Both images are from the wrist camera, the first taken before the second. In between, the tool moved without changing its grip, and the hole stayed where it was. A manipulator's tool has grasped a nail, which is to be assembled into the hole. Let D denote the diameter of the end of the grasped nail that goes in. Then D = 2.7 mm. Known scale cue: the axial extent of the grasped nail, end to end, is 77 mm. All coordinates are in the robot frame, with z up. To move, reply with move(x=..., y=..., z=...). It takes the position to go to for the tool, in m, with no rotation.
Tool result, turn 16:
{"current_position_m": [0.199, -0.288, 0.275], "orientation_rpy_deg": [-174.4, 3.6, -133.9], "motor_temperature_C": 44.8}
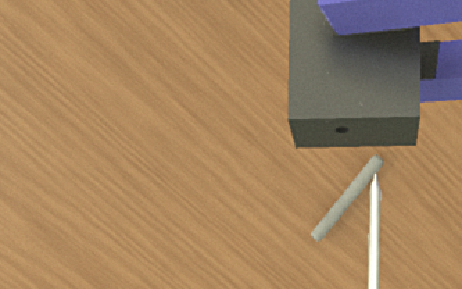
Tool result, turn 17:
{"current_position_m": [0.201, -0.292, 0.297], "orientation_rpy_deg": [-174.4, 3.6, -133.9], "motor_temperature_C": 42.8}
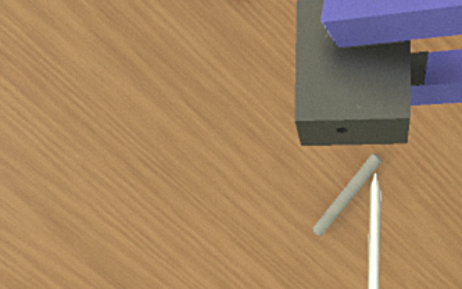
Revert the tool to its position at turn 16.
move(x=0.199, y=-0.288, z=0.275)
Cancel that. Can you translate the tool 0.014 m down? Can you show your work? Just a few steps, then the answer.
Now at [0.201, -0.292, 0.297]
Move by [0.000, 0.000, -0.014]
x: 0.201 + 0.000 = 0.201
y: -0.292 + 0.000 = -0.292
z: 0.297 - 0.014 = 0.283
Final answer: move(x=0.201, y=-0.292, z=0.283)
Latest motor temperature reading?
42.8 C
